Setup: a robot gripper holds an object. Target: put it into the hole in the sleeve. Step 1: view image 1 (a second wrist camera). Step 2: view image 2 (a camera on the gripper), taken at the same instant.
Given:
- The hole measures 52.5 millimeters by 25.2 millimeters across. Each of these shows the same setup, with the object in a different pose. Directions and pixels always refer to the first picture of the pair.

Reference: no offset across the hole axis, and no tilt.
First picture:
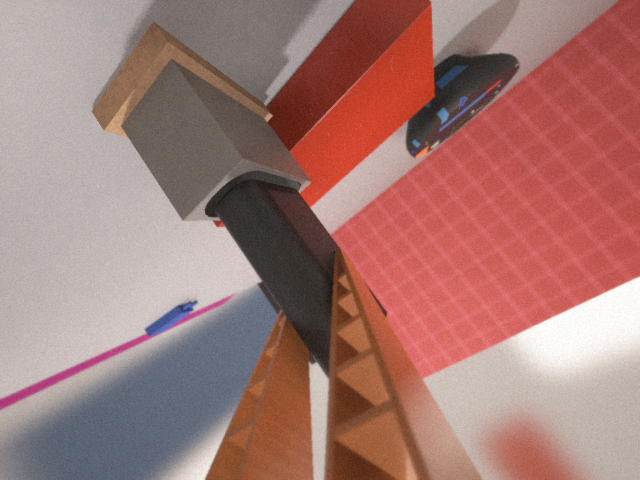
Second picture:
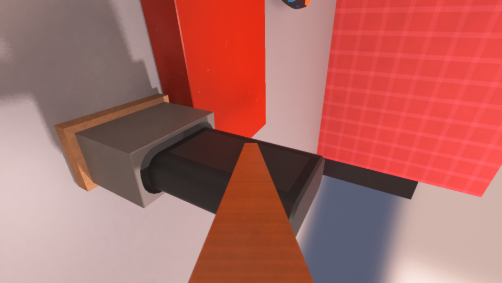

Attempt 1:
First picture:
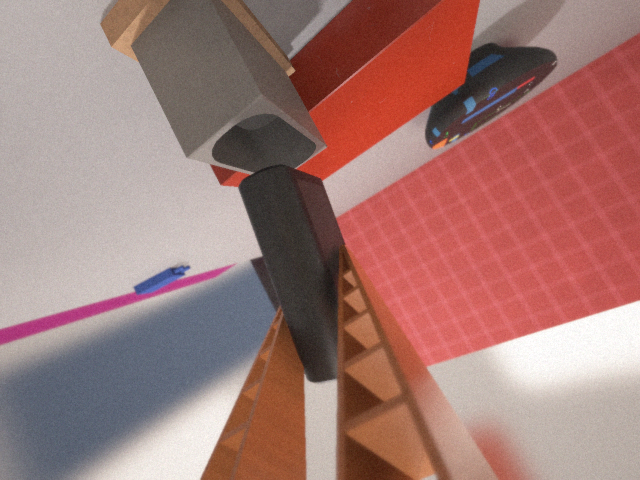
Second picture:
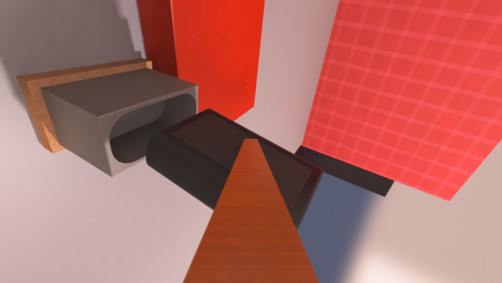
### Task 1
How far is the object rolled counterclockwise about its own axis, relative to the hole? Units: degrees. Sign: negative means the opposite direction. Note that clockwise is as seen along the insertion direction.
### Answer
0.0

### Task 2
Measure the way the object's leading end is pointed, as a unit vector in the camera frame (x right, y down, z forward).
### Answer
[-0.34, -0.94, 0.03]

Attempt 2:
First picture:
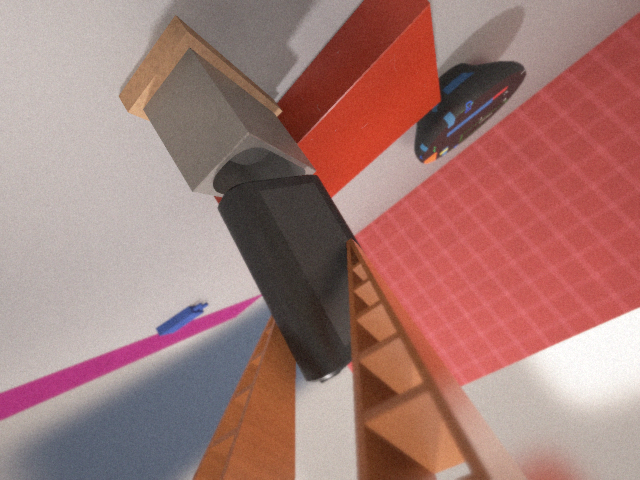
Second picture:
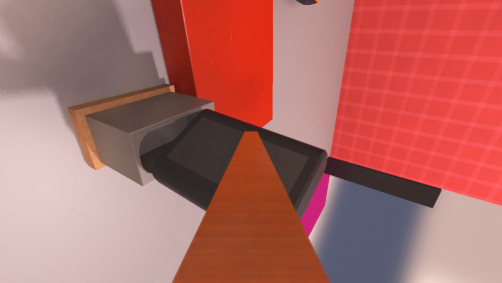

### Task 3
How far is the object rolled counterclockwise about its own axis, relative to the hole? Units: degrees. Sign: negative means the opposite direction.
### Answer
26.2

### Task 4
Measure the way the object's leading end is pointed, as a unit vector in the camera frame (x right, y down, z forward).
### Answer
[-0.49, -0.85, 0.18]

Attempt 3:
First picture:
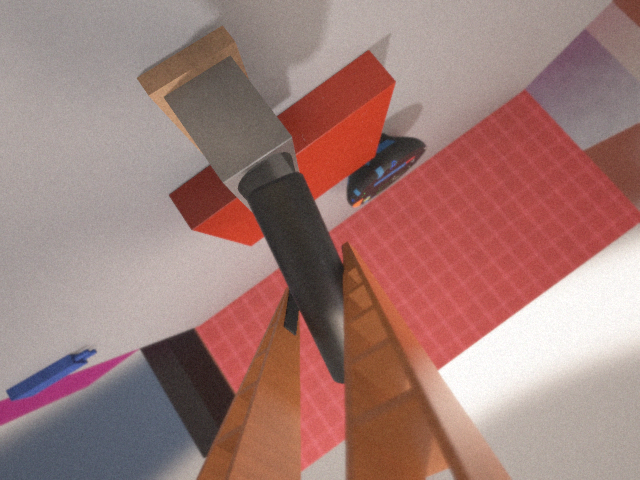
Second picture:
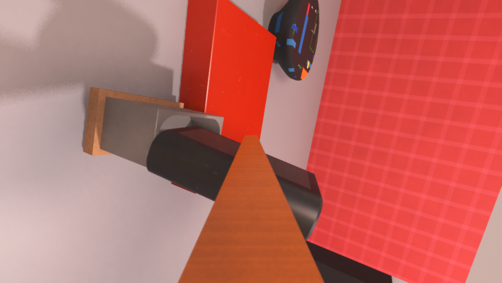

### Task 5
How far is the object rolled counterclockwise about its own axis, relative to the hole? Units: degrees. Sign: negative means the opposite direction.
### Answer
0.1

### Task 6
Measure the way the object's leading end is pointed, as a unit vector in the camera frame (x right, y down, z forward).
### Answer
[-0.41, -0.90, -0.14]
